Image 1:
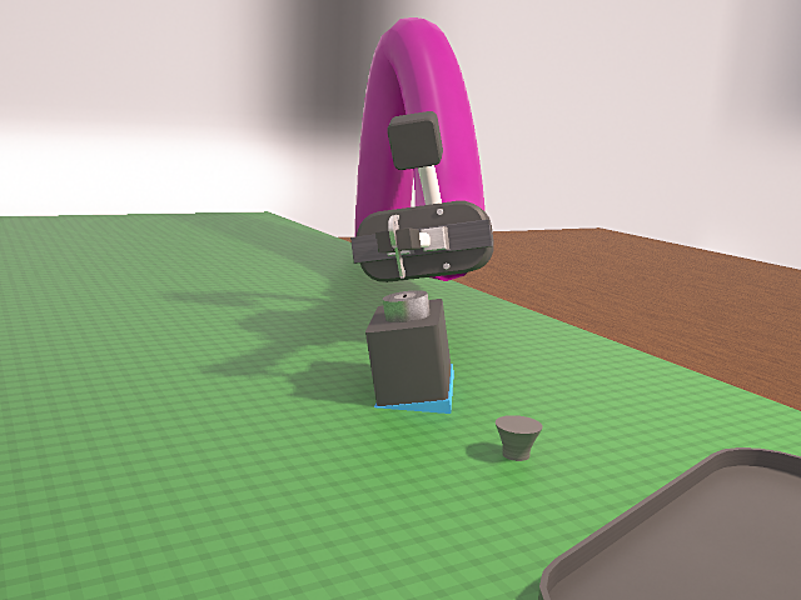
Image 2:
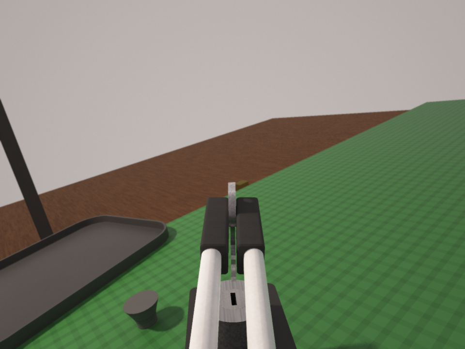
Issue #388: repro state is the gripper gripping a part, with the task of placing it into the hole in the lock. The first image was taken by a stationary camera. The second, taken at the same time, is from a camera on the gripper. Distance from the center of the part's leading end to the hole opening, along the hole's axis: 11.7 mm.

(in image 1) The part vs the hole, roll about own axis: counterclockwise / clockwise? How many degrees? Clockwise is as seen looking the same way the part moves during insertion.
clockwise, 5°
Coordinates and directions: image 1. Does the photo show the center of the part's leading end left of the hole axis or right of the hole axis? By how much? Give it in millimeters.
0 mm
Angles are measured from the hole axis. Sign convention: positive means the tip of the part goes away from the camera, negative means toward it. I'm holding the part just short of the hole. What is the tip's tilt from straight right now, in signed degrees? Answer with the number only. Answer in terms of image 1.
14
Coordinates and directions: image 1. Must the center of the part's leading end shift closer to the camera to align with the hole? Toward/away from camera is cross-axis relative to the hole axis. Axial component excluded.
yes
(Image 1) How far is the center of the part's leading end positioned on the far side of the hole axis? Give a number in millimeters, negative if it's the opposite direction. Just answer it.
+3
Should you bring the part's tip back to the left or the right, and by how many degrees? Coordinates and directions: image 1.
The left, 2°
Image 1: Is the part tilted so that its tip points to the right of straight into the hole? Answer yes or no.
yes
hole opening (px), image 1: [404, 295]
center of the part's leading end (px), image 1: [402, 277]
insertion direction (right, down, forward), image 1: [0.14, 0.96, 0.22]
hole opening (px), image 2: [233, 298]
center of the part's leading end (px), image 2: [233, 280]
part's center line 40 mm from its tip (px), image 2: [231, 186]
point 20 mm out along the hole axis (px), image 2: [232, 258]
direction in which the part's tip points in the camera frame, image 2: [0.02, 1.00, 0.01]
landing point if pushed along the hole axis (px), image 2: [234, 304]
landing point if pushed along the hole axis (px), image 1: [405, 294]
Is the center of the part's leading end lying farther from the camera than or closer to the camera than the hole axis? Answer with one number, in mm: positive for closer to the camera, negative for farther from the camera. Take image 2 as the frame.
+4
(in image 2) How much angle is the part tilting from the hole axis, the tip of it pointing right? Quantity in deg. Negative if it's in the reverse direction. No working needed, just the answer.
0
